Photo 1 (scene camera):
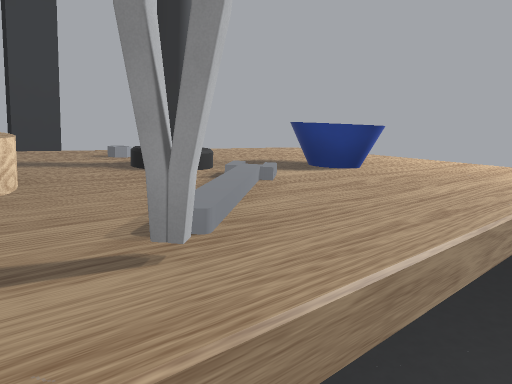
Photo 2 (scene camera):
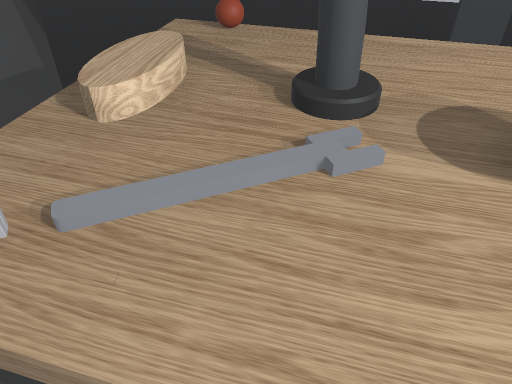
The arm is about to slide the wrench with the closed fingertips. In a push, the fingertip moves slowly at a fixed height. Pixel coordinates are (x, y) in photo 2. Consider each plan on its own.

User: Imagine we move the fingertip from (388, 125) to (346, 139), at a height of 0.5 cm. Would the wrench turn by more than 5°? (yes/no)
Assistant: no

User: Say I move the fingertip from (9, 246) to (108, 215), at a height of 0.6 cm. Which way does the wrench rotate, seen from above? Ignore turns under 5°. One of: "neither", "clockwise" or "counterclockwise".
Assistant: neither

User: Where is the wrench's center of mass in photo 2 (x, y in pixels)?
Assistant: (243, 173)
